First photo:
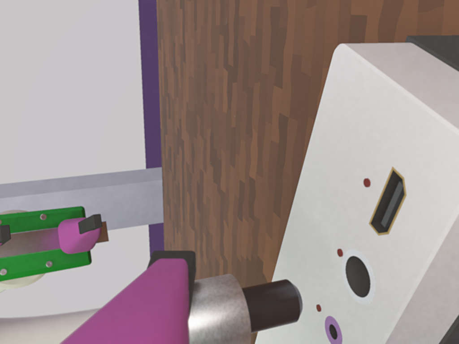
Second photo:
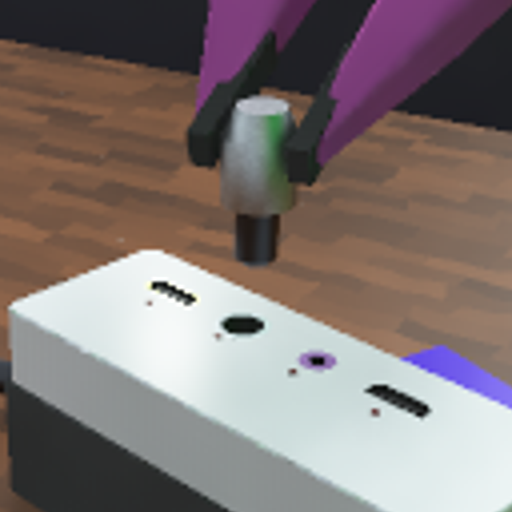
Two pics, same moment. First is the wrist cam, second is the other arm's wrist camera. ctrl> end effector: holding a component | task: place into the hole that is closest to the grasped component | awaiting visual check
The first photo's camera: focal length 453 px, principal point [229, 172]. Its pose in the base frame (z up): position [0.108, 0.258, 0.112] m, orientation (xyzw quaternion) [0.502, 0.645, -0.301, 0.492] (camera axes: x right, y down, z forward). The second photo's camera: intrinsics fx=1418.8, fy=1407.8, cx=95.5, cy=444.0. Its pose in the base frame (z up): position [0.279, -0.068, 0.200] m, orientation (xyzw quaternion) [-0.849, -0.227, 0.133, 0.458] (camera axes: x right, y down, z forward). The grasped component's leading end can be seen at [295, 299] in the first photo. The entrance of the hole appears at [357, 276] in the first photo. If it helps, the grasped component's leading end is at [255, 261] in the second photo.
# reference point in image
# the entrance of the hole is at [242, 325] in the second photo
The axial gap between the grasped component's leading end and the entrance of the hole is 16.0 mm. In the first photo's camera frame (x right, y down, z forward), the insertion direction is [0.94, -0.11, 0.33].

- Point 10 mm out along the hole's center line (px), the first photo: [319, 284]

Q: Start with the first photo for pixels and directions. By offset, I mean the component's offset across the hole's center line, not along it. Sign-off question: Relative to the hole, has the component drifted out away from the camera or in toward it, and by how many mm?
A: Out away from the camera, 1.3 mm

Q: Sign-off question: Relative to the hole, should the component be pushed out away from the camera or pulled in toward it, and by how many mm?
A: In toward the camera, 1.3 mm

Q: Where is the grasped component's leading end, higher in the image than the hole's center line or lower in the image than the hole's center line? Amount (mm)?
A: Lower, 1.9 mm
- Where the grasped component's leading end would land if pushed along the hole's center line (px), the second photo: [252, 327]
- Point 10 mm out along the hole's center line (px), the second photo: [244, 284]
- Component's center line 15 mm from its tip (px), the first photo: [231, 313]
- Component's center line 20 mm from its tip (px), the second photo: [259, 172]
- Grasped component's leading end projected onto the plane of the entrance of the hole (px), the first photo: [356, 285]
